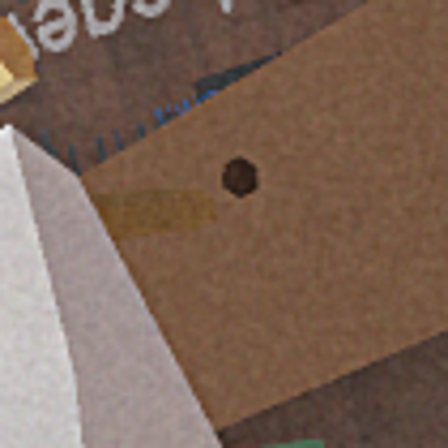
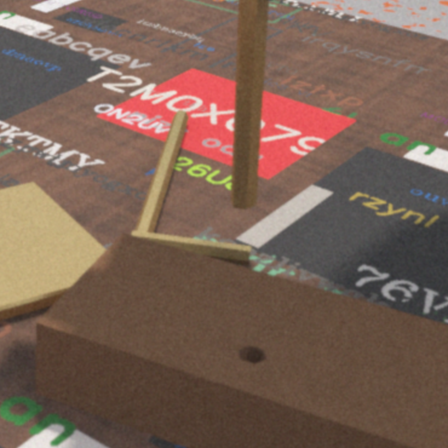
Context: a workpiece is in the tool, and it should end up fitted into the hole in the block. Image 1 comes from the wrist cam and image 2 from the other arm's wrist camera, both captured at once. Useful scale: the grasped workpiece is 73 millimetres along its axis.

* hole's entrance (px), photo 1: [239, 177]
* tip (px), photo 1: [198, 207]
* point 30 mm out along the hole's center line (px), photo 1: [110, 206]
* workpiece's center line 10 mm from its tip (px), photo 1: [155, 212]
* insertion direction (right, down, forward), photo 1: [0.56, -0.11, 0.82]
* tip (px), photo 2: [243, 204]
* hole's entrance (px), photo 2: [251, 354]
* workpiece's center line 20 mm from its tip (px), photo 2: [249, 84]
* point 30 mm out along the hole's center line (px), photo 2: [279, 198]
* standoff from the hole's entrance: 2.5 cm
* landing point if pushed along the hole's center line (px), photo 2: [223, 331]
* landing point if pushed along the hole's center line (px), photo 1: [299, 182]
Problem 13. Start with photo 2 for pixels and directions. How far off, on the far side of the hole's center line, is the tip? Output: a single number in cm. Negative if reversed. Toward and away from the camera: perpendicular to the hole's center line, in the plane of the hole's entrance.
0.5
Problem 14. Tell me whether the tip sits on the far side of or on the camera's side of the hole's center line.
far side
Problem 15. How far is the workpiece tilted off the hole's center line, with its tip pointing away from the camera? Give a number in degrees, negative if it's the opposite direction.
1
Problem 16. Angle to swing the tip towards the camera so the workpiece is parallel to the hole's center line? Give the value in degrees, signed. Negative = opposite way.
1
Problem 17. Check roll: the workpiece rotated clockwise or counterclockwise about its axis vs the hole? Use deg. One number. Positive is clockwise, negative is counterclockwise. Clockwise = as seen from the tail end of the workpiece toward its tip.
-1
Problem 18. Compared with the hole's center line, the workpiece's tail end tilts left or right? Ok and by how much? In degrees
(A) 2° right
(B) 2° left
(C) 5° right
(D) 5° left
D
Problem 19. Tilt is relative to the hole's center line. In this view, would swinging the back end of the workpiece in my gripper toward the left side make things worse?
Yes
